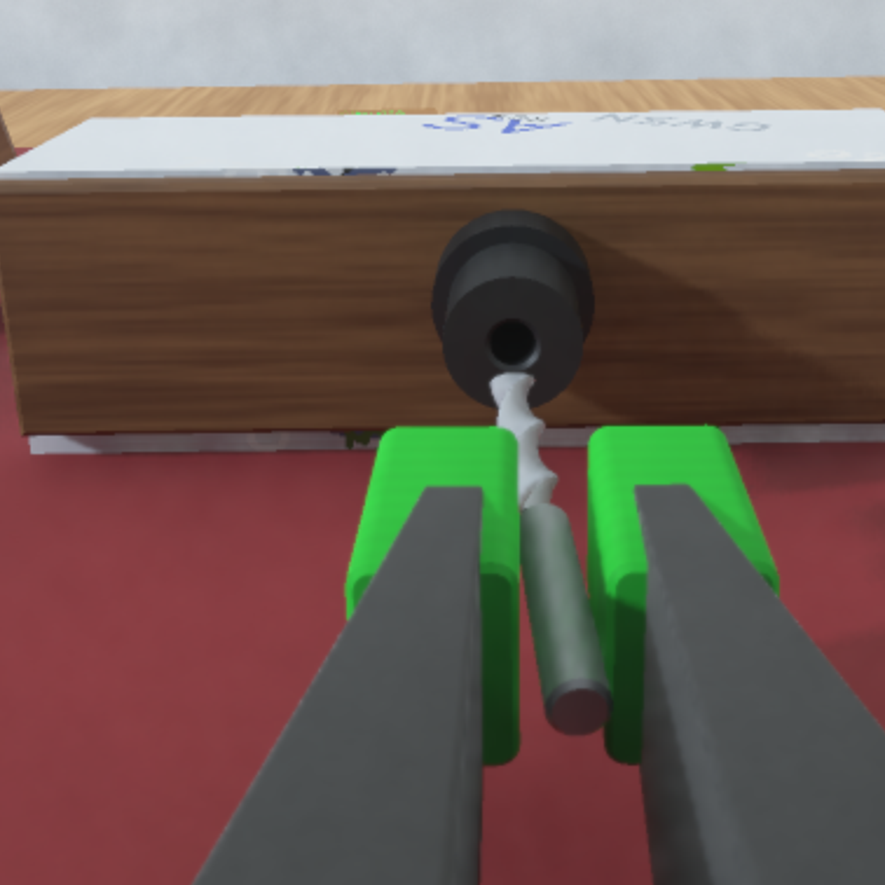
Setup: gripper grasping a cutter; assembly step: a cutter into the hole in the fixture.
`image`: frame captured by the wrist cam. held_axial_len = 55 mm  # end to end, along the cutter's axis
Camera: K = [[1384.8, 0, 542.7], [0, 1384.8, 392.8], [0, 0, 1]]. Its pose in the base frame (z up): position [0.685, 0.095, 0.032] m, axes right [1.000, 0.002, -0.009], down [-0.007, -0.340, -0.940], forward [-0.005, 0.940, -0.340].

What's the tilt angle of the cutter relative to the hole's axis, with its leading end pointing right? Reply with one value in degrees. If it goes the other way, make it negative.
-5
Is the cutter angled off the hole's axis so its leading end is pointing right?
No
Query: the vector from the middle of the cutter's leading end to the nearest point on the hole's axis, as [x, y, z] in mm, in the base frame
[0.0, 0.0, 1.1]
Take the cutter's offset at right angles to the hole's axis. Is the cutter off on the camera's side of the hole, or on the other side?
the other side
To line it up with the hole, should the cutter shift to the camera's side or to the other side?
the camera's side
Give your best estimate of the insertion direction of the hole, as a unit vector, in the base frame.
[-0.02, 1.00, 0.00]
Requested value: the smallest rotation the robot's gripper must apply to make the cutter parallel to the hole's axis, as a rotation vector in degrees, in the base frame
[-3, 0, -4]
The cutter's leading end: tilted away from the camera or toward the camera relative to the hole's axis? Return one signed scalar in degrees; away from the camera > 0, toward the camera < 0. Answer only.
-3
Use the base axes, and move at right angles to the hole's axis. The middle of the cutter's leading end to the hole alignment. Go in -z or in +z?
+z
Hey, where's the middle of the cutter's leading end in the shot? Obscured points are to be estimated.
(512, 382)
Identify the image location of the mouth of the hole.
(512, 345)
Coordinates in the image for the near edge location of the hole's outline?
(513, 323)
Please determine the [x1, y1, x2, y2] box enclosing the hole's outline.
[489, 323, 535, 366]
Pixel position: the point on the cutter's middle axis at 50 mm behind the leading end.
(570, 663)
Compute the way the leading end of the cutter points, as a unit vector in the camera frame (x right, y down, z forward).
[-0.10, -0.38, 0.92]
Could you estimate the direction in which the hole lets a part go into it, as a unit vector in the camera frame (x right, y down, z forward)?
[-0.02, -0.34, 0.94]
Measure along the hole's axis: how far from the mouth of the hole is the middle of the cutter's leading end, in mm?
8.6 mm
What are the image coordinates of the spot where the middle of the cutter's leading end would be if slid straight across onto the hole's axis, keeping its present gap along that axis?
(512, 371)
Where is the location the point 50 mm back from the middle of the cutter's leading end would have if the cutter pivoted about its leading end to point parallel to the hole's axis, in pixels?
(511, 633)
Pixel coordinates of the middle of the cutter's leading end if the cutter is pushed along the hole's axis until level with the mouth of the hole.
(512, 355)
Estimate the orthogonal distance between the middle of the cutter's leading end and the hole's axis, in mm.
1.1 mm
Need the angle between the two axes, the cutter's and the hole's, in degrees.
5°
